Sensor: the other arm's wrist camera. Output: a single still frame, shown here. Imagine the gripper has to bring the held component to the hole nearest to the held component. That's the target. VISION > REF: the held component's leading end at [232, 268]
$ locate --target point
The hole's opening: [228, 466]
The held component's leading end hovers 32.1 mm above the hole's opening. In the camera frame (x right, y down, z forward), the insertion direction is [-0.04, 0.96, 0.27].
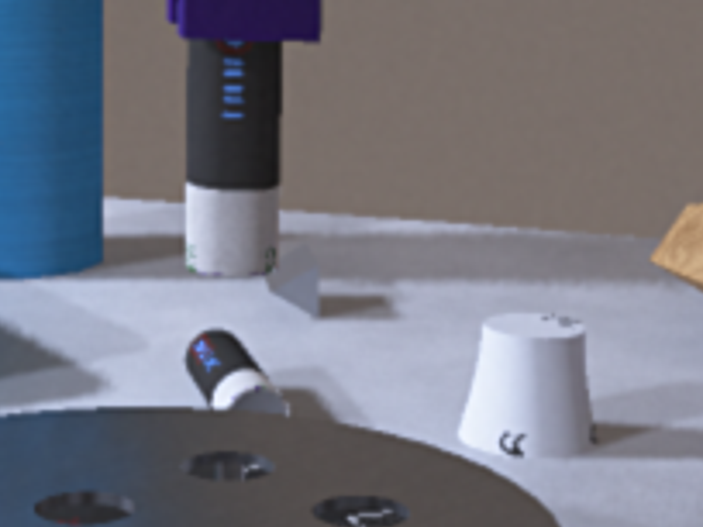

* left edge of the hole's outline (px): [181, 465]
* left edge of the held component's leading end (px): [185, 267]
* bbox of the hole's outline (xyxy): [181, 451, 274, 481]
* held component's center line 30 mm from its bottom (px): [234, 73]
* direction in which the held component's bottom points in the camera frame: [-0.04, 0.96, 0.27]
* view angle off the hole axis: 71 degrees
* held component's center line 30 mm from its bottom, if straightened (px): [234, 73]
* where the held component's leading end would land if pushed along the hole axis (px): [229, 466]
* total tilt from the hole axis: 0 degrees
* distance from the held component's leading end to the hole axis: 0.2 mm
